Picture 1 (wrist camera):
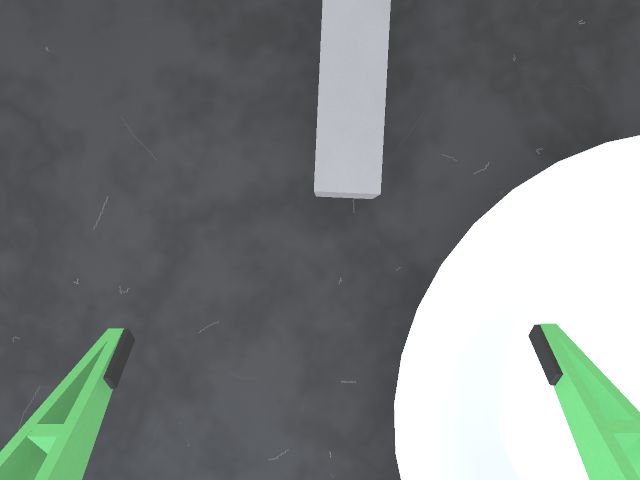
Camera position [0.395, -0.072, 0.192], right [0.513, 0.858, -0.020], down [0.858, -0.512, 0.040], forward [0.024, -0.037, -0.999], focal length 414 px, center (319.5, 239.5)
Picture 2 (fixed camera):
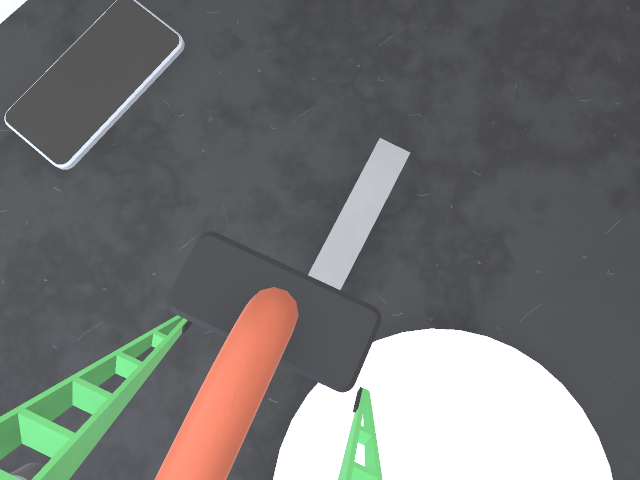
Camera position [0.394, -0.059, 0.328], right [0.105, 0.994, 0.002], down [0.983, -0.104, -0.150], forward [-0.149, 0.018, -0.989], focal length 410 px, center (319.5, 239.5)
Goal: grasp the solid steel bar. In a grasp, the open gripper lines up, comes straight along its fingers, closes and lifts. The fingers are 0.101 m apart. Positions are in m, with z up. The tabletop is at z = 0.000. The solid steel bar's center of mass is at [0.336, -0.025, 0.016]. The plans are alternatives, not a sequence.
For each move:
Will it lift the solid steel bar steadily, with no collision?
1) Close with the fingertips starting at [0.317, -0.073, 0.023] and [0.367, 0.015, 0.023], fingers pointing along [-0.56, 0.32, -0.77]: Yes.
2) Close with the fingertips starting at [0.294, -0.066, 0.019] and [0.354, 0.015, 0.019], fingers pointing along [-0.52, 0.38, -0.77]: Yes.
